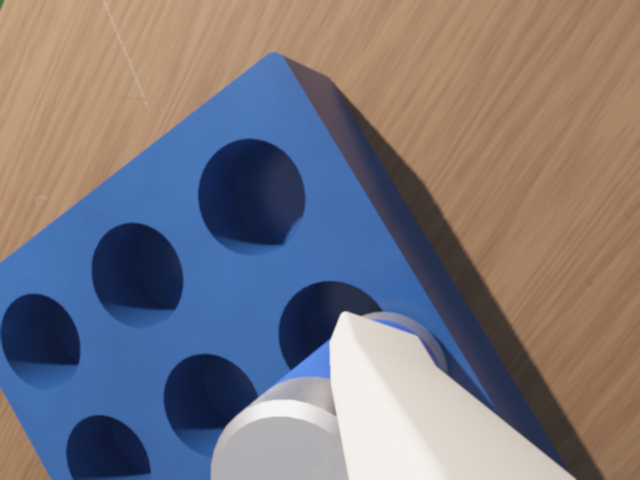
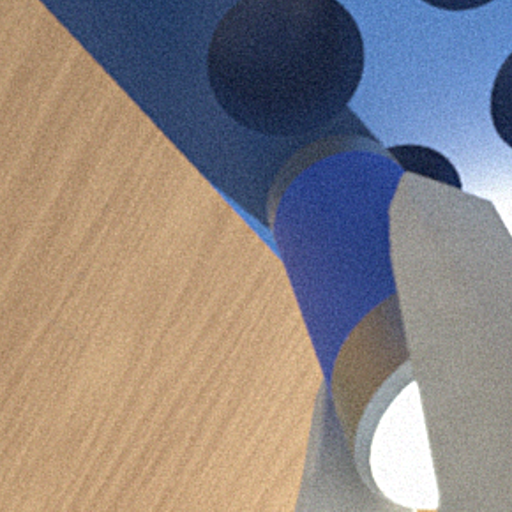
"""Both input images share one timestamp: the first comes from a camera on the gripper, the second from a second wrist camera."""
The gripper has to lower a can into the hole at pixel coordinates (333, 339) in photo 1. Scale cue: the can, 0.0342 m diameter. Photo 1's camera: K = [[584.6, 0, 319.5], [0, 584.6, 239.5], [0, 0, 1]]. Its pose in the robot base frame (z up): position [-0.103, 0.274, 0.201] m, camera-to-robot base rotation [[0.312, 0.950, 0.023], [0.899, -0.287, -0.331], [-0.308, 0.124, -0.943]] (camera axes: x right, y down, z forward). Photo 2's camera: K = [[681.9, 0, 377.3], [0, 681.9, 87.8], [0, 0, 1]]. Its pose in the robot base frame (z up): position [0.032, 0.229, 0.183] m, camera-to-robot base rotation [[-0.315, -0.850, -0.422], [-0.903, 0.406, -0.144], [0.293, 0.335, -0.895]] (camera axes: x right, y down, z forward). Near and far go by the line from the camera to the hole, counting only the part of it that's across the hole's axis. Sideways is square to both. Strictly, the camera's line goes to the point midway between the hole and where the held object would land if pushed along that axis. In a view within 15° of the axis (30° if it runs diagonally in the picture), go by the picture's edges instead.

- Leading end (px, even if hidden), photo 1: [389, 368]
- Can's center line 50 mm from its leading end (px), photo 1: [334, 442]
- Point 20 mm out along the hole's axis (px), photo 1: [312, 360]
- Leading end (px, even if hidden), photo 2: [334, 195]
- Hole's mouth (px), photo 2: [399, 207]
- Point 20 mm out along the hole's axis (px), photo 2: [427, 250]
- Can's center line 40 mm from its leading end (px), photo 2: [390, 295]
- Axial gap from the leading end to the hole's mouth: 1 mm
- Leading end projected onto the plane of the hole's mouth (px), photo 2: [333, 193]
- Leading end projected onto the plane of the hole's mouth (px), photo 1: [389, 367]

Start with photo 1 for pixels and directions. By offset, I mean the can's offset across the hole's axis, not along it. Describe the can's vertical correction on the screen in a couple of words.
Move it up

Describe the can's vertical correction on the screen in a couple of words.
Move it up

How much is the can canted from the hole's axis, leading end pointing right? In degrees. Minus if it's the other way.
+2

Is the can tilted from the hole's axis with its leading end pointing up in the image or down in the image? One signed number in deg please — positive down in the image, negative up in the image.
+1

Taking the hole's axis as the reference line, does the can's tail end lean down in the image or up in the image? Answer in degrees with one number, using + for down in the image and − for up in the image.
-1

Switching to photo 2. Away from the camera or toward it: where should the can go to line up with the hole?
Away from it
